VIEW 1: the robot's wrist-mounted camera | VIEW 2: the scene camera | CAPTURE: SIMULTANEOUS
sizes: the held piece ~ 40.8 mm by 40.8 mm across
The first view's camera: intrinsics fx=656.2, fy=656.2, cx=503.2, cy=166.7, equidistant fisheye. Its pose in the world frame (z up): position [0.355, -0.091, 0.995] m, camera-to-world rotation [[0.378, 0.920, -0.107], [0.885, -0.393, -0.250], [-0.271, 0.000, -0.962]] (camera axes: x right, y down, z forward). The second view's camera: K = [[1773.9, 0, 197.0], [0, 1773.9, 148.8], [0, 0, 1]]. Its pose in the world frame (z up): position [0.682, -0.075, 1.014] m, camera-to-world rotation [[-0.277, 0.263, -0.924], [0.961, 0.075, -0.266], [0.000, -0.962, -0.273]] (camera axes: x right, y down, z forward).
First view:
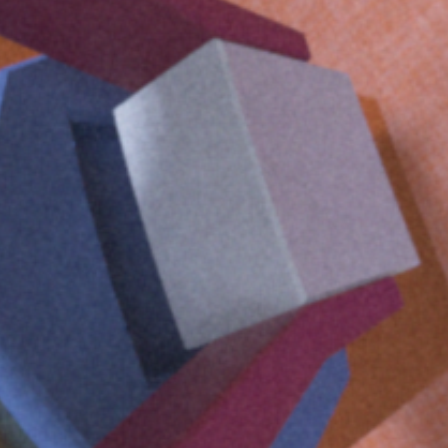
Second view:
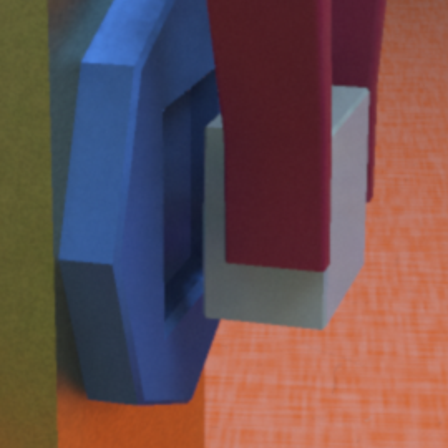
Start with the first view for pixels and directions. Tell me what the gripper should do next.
It's lined up and straight, so guide it straight in.
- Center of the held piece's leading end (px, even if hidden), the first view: (221, 220)
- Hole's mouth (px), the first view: (196, 232)
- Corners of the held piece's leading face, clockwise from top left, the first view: (115, 116), (252, 127), (314, 302), (185, 345)
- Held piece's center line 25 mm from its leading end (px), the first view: (325, 167)
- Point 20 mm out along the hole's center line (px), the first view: (272, 193)
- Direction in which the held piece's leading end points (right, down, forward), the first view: [-0.89, 0.39, 0.25]
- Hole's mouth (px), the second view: (197, 192)
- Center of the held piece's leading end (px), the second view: (229, 194)
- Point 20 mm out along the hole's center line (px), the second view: (287, 200)
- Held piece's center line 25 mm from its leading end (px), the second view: (344, 204)
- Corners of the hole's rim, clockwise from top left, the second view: (165, 116), (225, 66), (224, 259), (166, 329)
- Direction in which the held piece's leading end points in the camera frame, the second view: [-0.96, -0.08, 0.27]
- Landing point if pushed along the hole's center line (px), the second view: (196, 191)
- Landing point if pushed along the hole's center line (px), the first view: (196, 233)
